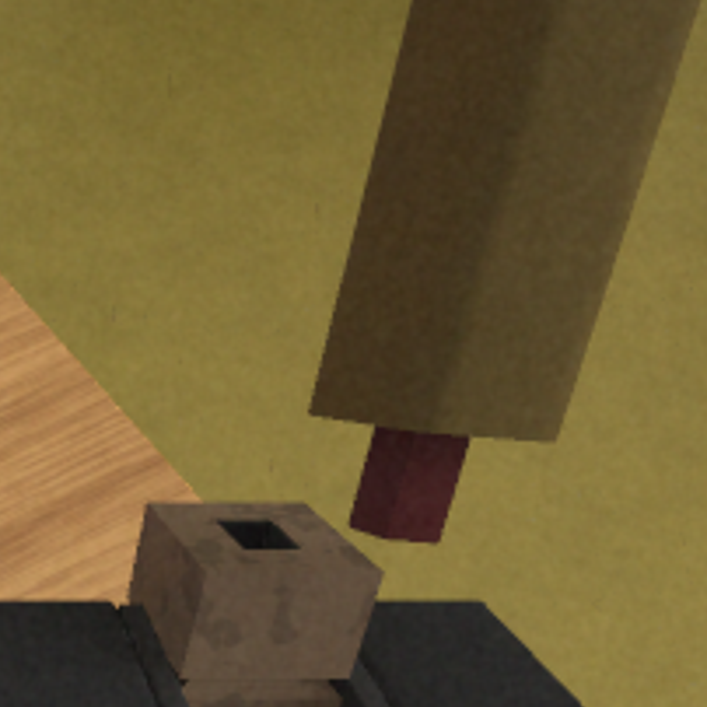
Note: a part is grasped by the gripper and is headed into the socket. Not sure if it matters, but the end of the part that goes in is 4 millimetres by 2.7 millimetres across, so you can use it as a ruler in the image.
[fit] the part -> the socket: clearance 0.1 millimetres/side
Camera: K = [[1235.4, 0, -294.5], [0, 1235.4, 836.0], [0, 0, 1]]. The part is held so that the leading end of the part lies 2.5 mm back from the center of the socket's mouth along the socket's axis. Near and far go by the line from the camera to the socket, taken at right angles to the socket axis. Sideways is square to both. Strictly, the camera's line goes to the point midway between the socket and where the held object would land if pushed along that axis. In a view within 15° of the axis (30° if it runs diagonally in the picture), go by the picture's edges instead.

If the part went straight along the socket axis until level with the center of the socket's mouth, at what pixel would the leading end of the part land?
[376, 581]
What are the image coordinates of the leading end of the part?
[391, 535]
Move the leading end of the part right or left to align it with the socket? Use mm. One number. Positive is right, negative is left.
-6.3
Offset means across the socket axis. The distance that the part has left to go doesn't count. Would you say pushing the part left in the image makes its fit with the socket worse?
No
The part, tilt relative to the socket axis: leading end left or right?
Right
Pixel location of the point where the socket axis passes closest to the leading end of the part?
[269, 491]
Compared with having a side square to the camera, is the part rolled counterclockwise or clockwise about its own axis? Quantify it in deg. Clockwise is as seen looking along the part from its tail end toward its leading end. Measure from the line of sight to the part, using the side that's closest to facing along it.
Counterclockwise, 28°
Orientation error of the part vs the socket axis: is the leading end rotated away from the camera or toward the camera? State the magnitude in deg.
Toward, 13°
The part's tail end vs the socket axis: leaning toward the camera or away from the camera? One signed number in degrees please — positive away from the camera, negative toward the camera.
13
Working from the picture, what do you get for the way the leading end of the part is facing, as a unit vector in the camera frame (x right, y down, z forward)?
[-0.08, 0.92, 0.38]
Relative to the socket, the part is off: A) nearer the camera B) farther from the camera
A
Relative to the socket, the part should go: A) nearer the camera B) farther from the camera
B
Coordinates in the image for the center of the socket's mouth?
[258, 534]
